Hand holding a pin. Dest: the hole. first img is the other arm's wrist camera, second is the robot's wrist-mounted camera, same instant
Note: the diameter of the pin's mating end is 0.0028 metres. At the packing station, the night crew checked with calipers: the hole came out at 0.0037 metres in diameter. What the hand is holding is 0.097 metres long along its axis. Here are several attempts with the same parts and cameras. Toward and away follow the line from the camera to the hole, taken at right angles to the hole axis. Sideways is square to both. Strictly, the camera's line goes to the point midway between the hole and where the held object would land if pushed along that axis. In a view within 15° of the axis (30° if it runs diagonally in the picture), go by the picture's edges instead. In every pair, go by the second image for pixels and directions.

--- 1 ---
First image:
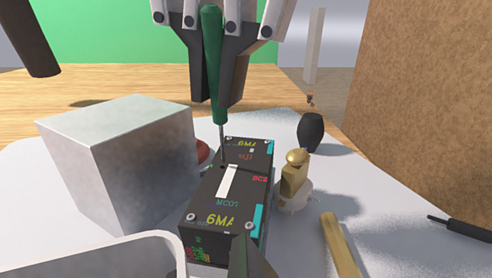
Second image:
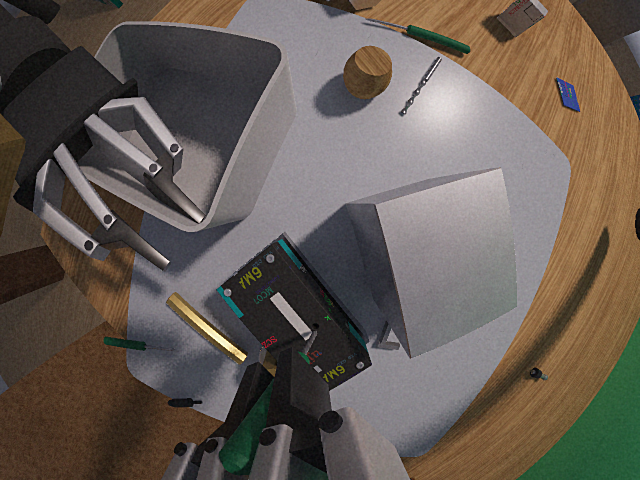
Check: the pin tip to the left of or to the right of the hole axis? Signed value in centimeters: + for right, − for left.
+0.06
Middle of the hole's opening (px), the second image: x=315, y=326

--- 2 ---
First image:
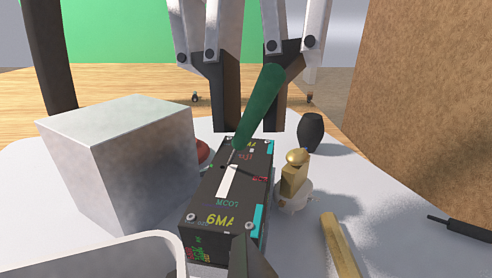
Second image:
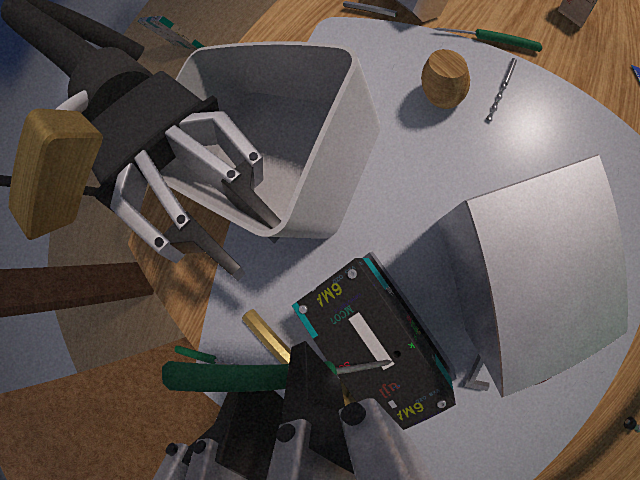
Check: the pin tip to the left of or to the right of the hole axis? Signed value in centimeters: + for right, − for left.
-0.09
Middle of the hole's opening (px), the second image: x=396, y=354

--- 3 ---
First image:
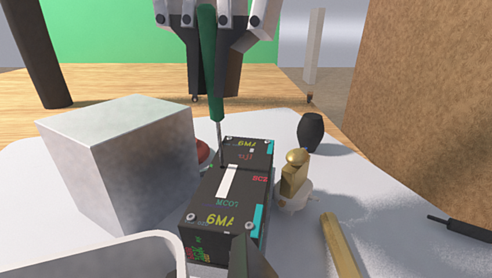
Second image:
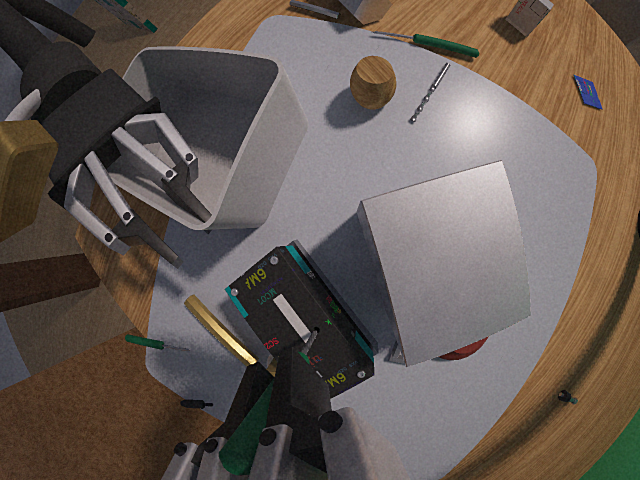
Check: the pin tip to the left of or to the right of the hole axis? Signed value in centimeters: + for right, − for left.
+0.01
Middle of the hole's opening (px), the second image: x=316, y=330

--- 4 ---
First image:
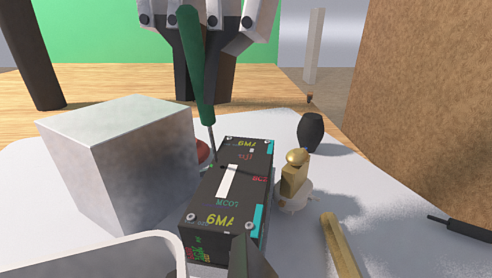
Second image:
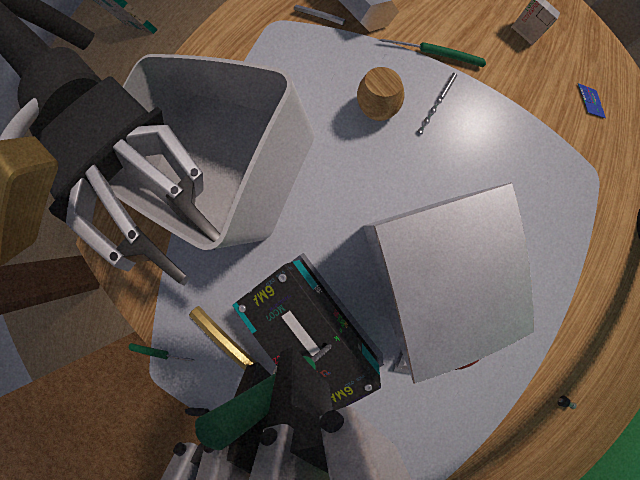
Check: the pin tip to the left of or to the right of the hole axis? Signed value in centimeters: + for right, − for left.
+0.31
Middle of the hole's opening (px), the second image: x=324, y=346
